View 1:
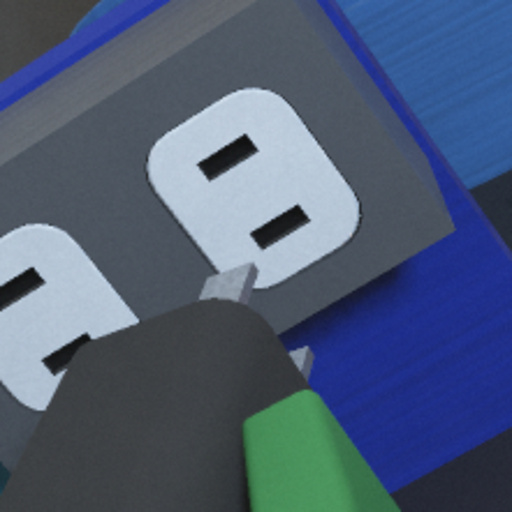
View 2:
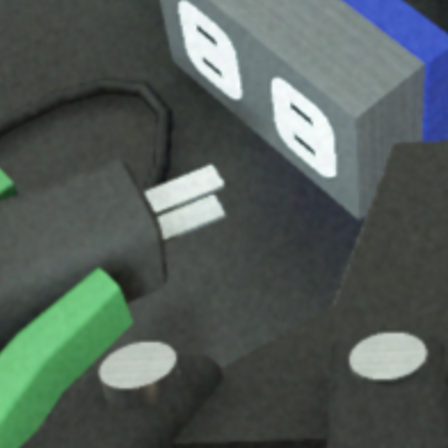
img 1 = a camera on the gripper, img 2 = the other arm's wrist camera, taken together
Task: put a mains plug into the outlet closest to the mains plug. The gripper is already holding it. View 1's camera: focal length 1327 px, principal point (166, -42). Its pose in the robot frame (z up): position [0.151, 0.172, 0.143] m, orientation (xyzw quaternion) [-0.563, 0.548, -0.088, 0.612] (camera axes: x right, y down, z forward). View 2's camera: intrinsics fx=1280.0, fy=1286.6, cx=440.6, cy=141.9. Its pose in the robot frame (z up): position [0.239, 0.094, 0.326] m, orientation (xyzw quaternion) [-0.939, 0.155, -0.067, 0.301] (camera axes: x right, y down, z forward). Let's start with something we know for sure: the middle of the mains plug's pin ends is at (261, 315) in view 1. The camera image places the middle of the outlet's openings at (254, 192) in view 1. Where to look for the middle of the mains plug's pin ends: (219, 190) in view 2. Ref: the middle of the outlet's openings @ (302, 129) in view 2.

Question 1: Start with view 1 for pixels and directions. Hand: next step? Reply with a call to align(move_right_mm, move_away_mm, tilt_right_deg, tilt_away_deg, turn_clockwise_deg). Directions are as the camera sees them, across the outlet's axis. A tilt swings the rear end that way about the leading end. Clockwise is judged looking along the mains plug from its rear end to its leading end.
align(0.7, -2.7, 16, -4, -3)
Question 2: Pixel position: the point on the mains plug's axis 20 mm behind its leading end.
(221, 432)
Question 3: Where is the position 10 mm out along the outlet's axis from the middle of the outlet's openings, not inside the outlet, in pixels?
(258, 228)
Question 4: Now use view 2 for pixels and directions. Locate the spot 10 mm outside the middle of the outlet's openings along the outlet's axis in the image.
(272, 152)
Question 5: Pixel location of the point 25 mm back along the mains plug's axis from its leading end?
(121, 231)
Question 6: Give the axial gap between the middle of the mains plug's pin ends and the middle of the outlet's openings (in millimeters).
25.6 mm
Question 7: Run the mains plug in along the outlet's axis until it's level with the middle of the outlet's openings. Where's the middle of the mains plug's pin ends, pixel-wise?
(298, 130)
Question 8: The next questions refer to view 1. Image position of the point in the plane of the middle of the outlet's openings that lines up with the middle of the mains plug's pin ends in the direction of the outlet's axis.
(251, 211)
